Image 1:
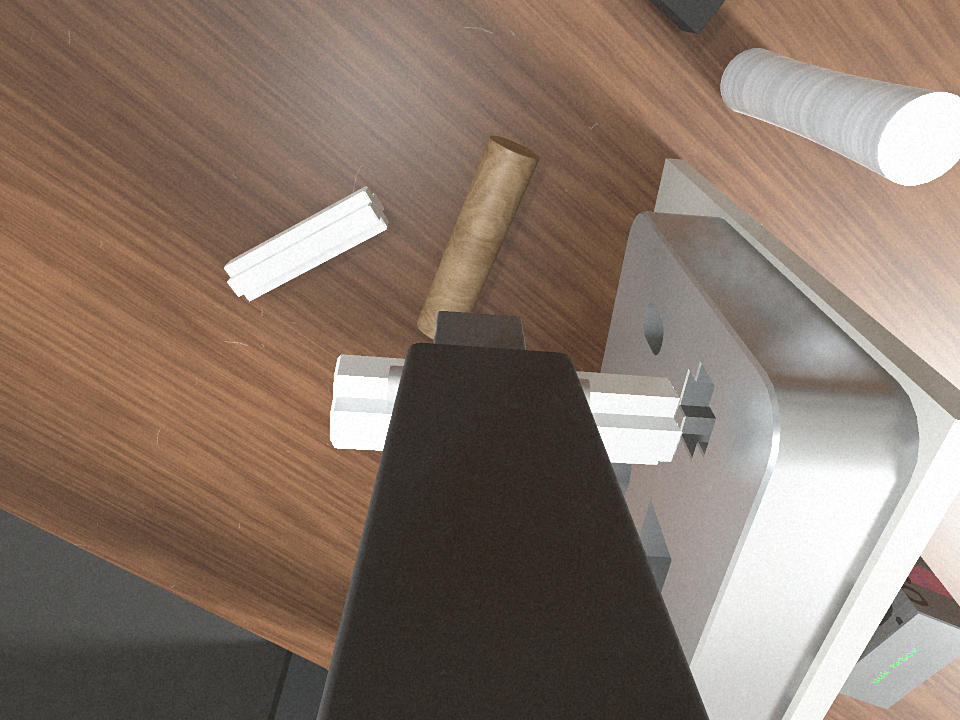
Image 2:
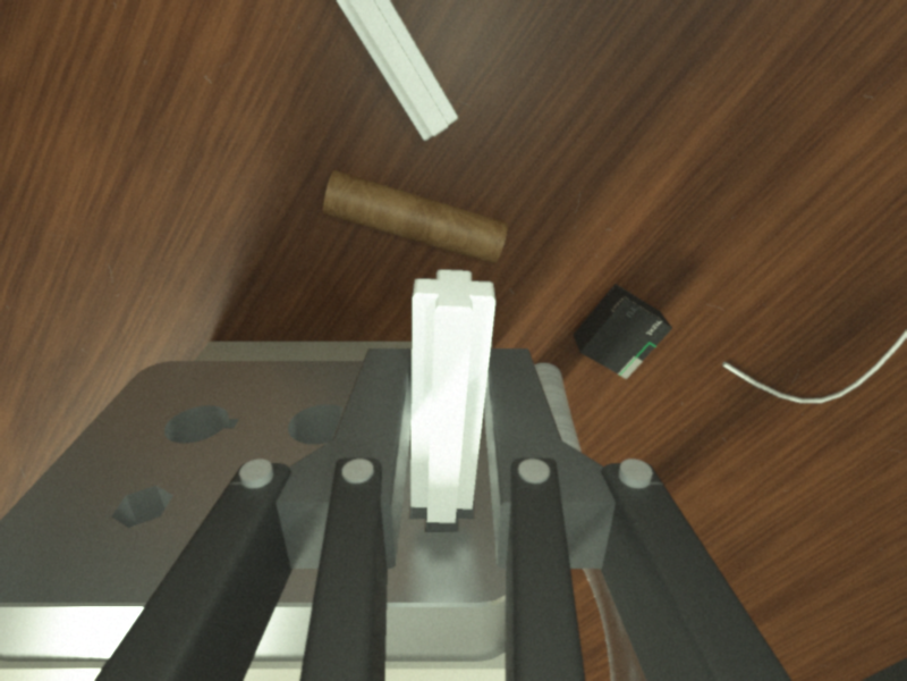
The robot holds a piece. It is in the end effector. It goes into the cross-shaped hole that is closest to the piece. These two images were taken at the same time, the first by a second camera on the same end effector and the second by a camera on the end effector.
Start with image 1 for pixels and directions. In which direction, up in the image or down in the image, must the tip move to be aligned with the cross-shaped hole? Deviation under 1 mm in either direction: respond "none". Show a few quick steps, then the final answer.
Tip at (664, 421), cross-shaped hole at (695, 411)
Gap along the axis ≈ 7.2 mm
Pushed straight in, it lands at (702, 424)
Its miss has a component of 12.4 px down in the image
Scale that way ≈ 5.2 px/mm
Offset = 12.4 / 5.2 = 2.4 mm
Answer: up
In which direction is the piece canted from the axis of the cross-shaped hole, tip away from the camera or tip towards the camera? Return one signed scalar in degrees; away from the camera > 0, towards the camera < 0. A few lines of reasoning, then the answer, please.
If it were straight, the piece would be seen about 71° from end-on
It's seen about 65° from end-on
Its rear end leans 71 - 65 = 6° towards the camera, so its tip points away from the camera
Answer: 6
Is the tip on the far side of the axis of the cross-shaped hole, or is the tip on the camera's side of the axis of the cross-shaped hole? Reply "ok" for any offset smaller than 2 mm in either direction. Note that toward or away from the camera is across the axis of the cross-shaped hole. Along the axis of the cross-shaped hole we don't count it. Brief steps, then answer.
Image 1: tip at (664, 421), cross-shaped hole at (695, 411)
Image 2: tip at (441, 498), cross-shaped hole at (442, 505)
Let g be the gap along the axis, d the offset away from image 1's camera, and s the offset downward in image 1
s ≈ 2.4 mm
In image 1 it looks 5.4 mm out along the axis: 0.93 g + 0.36 d = 5.4
In image 2 it looks -0.1 mm across the axis (right is positive): -0.53 d - 0.85 s = -0.1
Solving: g = 7.2 mm, d = -3.7 mm
Answer: camera's side
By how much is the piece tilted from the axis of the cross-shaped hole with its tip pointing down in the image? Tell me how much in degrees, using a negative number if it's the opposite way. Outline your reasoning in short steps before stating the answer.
Tip at (664, 421)
50 mm back along its center line: (399, 405)
If it were straight, that would be at (400, 403)
The difference has a component of 1.2 px down in the image
At about 5.5 px/mm, that's 1.2 / 5.5 = 0.2 mm
Its rear end leans asin(0.2 / 50) = 0° that way
Answer: 0
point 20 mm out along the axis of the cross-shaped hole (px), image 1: (594, 404)
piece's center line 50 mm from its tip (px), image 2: (451, 337)
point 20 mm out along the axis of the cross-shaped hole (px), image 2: (441, 448)
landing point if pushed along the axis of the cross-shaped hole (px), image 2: (441, 518)
